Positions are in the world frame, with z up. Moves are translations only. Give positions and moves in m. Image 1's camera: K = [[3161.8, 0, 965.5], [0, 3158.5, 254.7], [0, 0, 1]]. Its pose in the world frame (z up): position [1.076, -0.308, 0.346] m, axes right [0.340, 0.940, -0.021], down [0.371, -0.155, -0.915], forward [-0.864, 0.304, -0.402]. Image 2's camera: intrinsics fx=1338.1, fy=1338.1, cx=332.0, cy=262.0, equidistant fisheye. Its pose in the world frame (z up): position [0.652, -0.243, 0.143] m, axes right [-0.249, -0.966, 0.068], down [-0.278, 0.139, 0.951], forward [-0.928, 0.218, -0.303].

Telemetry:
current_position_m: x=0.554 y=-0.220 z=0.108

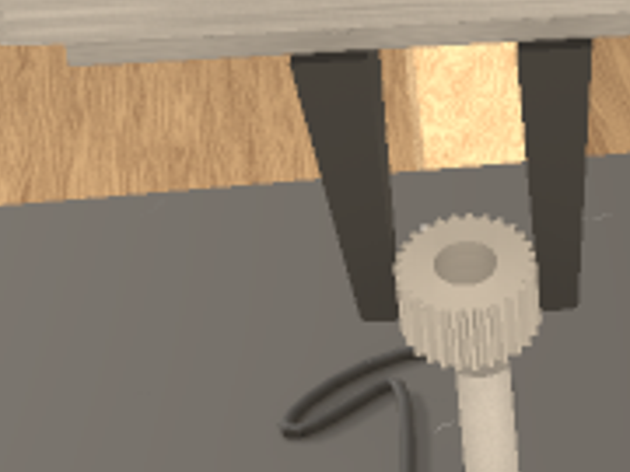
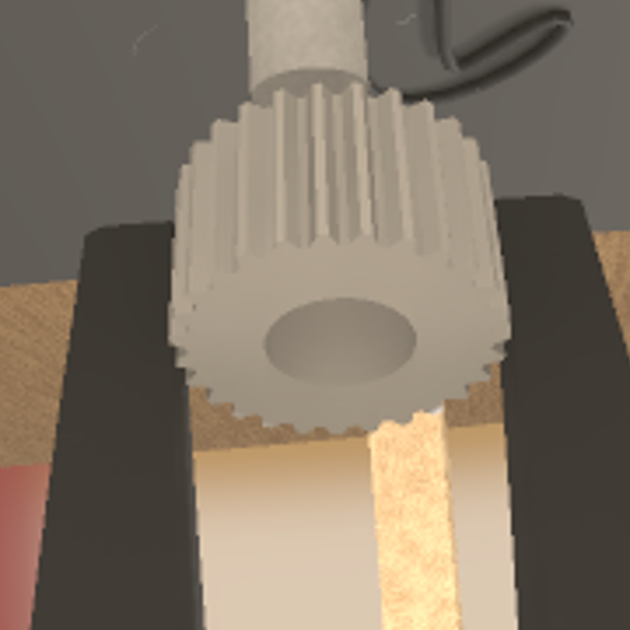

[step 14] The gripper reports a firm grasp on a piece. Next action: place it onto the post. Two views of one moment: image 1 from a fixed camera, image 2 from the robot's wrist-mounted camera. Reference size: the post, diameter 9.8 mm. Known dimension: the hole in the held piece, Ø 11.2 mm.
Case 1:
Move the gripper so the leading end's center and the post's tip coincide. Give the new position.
x=0.554 y=-0.219 z=0.099

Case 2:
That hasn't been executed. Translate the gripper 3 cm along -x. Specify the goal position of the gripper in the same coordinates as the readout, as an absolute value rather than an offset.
x=0.524 y=-0.220 z=0.108
